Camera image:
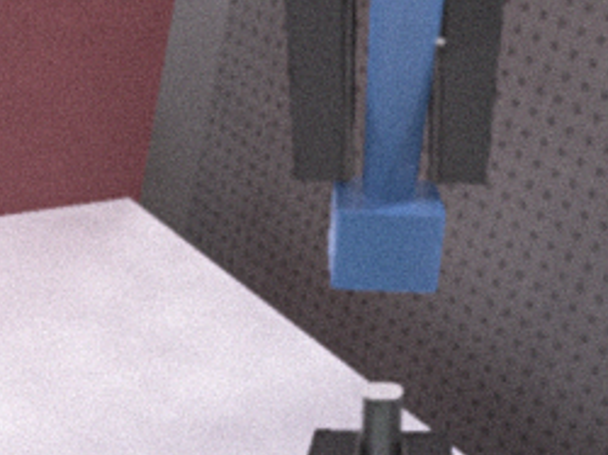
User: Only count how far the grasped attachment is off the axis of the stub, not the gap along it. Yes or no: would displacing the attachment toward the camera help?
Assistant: No
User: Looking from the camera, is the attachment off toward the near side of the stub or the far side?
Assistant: Near side
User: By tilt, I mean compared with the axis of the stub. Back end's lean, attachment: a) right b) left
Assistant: a
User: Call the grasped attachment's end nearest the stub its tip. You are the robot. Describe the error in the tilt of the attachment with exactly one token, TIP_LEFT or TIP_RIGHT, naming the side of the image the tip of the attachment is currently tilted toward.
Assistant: TIP_LEFT
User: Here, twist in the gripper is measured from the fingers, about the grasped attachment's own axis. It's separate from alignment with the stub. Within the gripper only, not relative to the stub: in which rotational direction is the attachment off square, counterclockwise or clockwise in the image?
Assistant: Counterclockwise
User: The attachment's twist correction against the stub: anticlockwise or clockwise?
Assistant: The twist correction is clockwise.
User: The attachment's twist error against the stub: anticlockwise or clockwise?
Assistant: The twist error is anticlockwise.
